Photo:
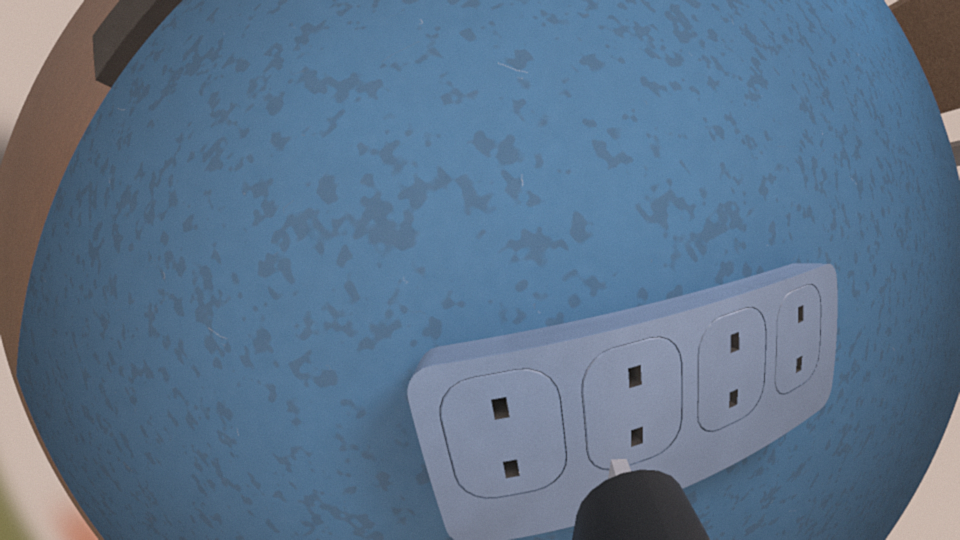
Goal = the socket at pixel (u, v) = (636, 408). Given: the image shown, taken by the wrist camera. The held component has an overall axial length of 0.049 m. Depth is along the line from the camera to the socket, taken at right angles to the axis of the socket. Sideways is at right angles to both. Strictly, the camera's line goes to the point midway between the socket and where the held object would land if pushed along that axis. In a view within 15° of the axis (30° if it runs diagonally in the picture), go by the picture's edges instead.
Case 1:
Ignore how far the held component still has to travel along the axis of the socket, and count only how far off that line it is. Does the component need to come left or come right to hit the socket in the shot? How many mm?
Right, 22.6 mm
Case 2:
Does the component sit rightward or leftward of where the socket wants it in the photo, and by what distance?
Leftward, 22.6 mm
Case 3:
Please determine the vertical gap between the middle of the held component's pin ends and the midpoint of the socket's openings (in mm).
22.7 mm
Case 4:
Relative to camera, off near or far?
Far
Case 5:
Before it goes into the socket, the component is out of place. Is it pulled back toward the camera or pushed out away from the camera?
Pushed out
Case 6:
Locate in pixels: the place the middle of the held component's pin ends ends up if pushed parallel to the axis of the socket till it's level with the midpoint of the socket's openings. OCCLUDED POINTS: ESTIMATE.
(586, 459)
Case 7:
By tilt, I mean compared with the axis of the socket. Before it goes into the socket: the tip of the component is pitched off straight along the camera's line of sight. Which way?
Away from the lens
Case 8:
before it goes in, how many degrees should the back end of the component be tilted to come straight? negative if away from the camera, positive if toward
-9°
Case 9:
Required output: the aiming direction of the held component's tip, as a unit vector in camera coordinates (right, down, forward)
[0.19, 0.01, 0.98]
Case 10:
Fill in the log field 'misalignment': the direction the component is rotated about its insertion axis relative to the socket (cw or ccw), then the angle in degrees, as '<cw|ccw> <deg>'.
cw 10
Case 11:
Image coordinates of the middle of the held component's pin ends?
(610, 501)
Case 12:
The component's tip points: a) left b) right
b
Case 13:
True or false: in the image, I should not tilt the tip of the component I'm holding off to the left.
False
